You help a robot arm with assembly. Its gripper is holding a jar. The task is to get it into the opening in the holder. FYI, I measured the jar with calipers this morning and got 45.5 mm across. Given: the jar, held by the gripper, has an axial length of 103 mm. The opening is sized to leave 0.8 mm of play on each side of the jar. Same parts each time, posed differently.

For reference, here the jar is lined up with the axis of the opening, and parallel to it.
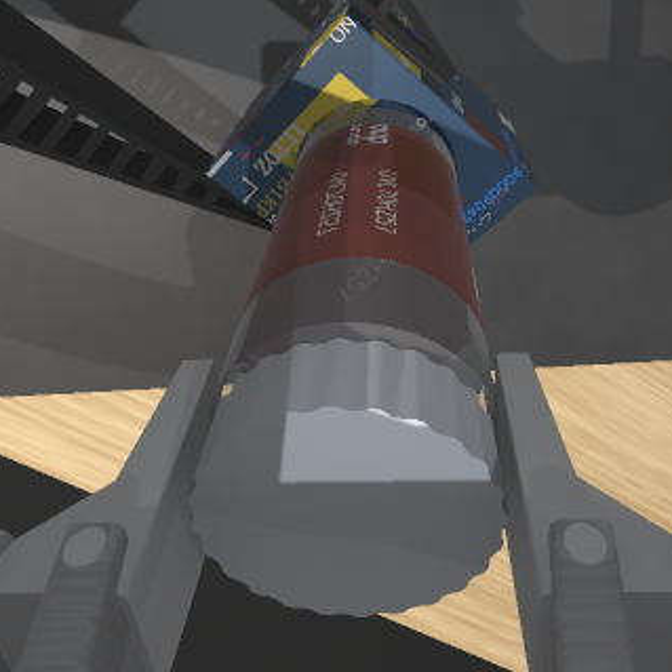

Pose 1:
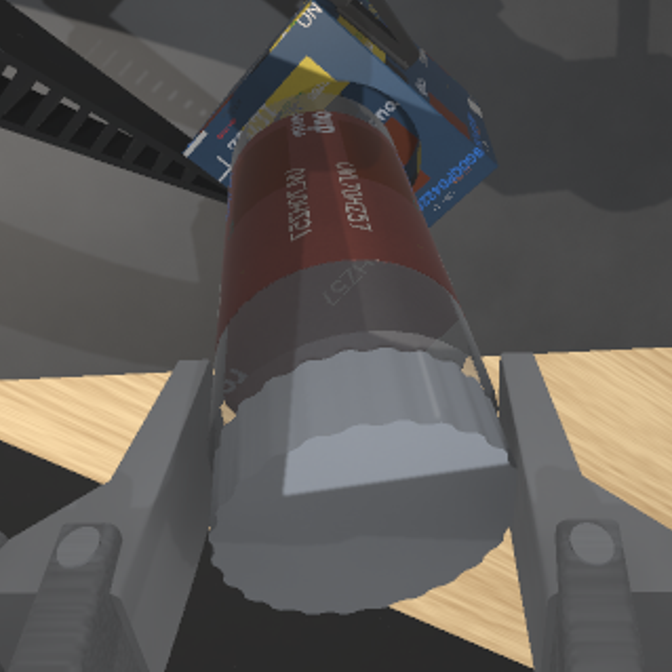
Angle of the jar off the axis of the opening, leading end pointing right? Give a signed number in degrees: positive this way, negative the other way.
-11.9

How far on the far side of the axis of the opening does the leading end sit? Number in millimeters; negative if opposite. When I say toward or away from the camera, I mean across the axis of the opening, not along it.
-1.9

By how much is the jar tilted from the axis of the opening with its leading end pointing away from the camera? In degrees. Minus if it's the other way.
-0.7
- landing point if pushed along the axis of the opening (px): (321, 144)

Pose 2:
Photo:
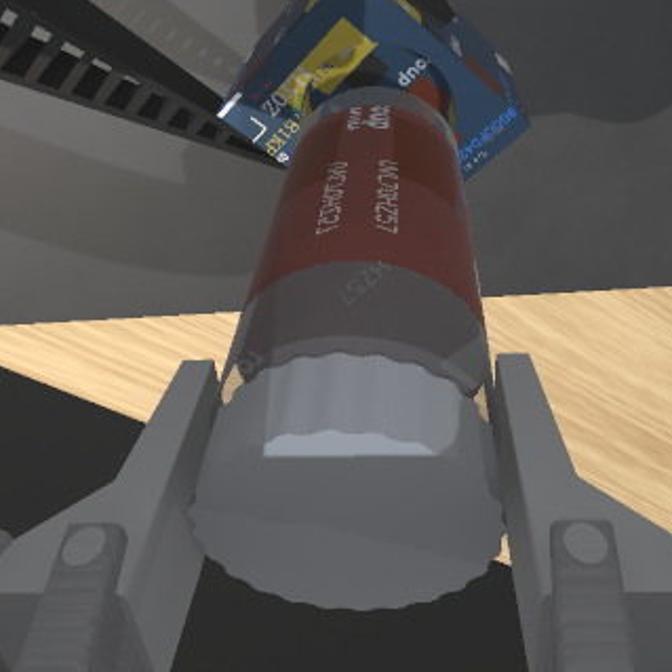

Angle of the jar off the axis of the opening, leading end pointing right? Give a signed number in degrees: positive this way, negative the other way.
0.6

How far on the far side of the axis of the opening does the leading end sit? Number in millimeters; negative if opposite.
2.8

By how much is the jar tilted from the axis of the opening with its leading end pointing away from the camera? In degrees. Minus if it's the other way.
1.1
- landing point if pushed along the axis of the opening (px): (378, 124)

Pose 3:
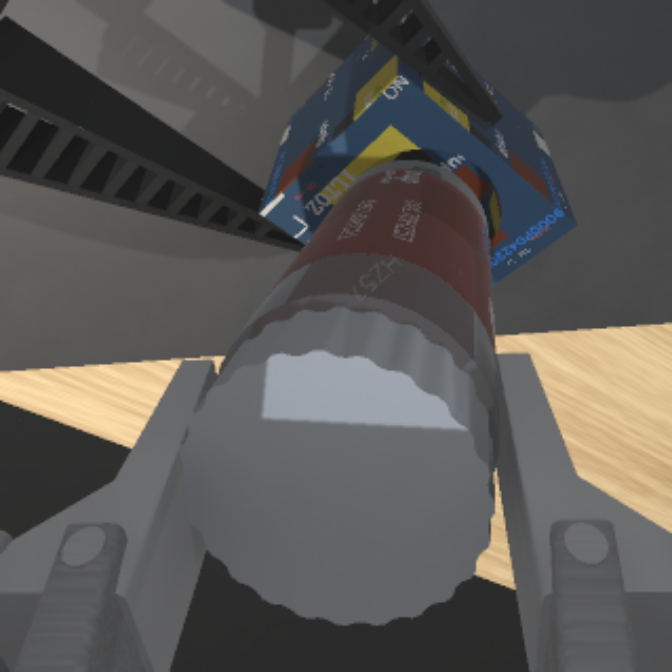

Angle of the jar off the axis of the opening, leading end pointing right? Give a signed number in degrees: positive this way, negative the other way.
6.0

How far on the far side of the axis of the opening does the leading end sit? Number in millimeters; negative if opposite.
1.0

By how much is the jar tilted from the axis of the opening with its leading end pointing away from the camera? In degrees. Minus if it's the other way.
18.9
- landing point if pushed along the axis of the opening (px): (409, 218)

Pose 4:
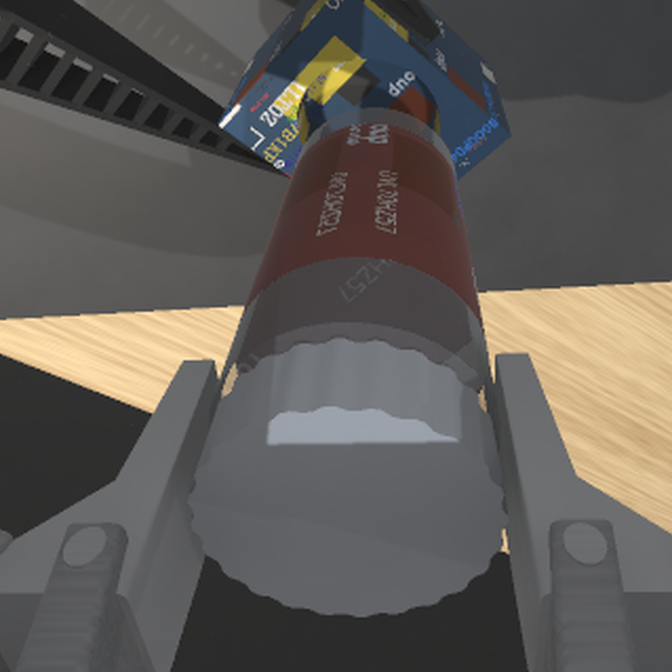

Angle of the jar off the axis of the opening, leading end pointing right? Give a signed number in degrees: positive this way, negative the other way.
0.7

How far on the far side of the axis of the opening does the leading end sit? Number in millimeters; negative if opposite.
0.2

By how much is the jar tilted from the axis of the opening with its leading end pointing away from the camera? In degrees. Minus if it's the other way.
6.6
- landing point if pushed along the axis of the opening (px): (379, 127)

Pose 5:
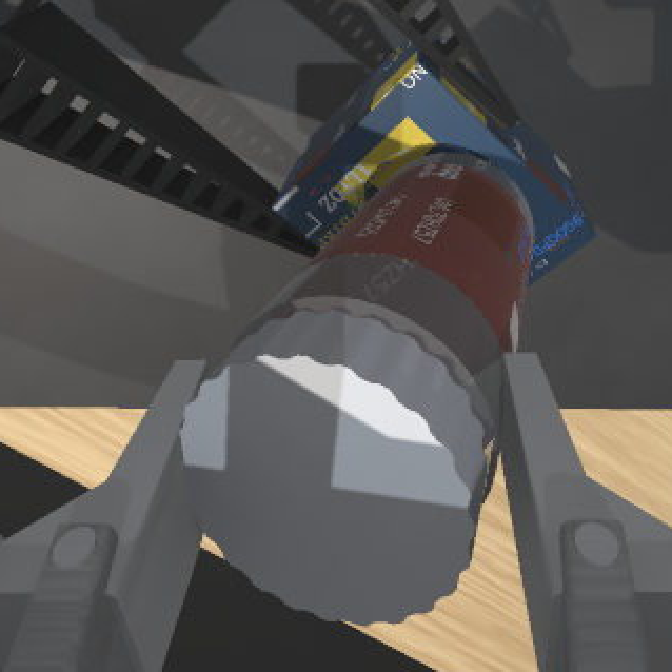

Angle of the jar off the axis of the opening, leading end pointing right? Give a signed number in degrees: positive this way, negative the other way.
11.3

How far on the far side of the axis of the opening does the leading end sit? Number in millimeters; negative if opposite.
0.5

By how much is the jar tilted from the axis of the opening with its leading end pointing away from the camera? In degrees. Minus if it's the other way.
7.8
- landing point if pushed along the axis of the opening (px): (453, 218)

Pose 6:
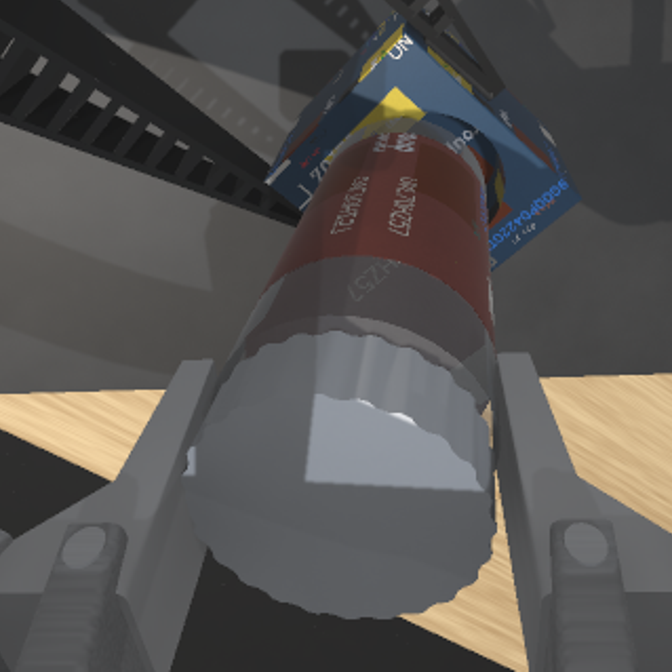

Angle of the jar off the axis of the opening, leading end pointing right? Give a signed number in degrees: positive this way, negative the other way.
3.9

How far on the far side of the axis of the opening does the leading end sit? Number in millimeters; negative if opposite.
-3.3

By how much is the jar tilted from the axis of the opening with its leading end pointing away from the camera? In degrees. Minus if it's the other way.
1.6
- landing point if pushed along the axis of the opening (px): (406, 175)

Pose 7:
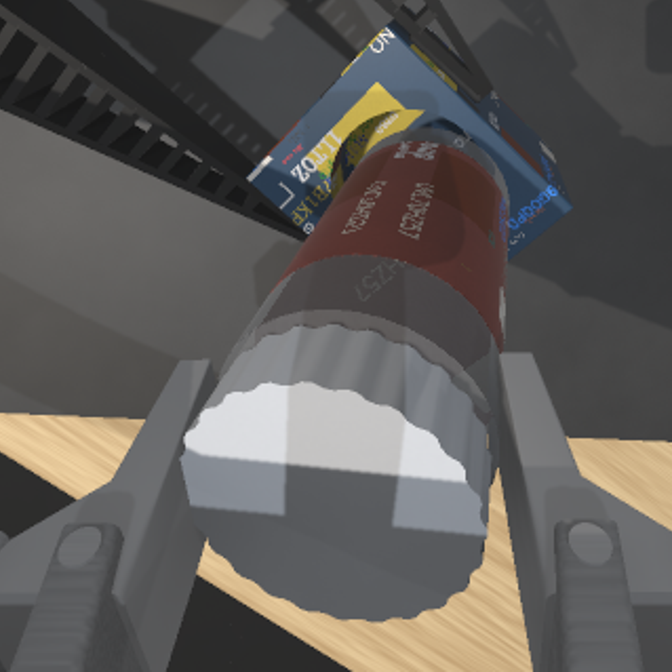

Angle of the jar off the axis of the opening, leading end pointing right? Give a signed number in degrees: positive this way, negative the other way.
3.2

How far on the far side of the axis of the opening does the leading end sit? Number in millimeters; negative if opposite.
1.1

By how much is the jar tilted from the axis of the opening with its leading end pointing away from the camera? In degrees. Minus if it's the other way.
-3.1
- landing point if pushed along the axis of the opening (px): (429, 196)
